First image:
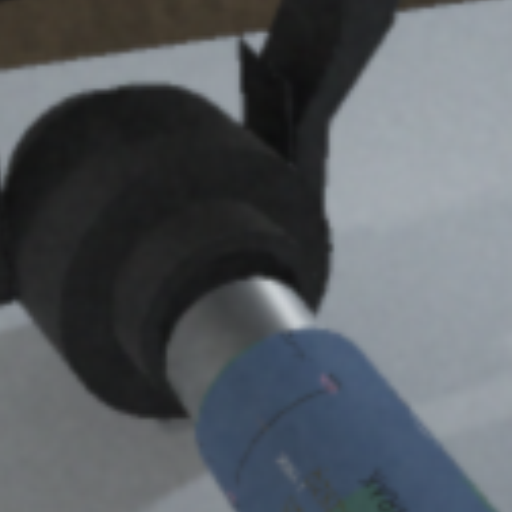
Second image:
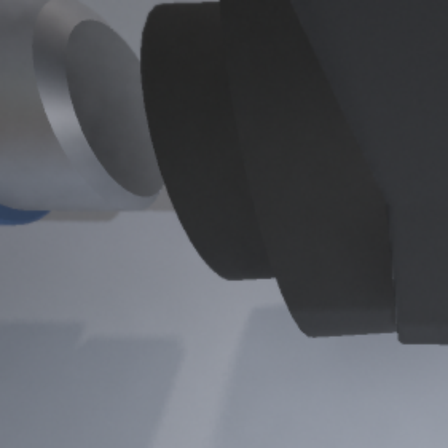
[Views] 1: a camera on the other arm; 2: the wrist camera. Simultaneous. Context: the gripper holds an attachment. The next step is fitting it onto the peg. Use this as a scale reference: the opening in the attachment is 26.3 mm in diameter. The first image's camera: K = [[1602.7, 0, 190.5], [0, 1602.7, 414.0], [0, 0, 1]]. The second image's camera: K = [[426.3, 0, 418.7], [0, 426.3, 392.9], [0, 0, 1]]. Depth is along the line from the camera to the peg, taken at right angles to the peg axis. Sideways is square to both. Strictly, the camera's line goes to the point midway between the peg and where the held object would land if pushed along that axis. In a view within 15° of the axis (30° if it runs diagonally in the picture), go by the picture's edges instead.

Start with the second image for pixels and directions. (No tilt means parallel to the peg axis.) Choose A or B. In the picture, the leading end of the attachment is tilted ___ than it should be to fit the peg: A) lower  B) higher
A
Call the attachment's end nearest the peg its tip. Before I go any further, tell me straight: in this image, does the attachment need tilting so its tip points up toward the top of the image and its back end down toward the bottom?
Yes
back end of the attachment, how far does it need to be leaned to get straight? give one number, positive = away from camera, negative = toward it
-5°
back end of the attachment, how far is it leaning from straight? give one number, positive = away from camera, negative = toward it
+5°
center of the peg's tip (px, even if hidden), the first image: (234, 341)
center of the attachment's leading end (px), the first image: (232, 322)
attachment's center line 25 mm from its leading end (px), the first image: (167, 256)
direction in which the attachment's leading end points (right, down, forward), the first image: [0.44, 0.51, -0.74]
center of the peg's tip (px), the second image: (126, 116)
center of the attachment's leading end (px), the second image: (210, 160)
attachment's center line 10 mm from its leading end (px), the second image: (281, 157)
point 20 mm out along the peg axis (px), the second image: (269, 117)
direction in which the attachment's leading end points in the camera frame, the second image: [-1.00, 0.07, -0.04]
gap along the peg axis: 0.011 m
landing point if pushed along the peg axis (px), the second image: (133, 160)
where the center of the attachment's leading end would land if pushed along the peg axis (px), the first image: (257, 355)
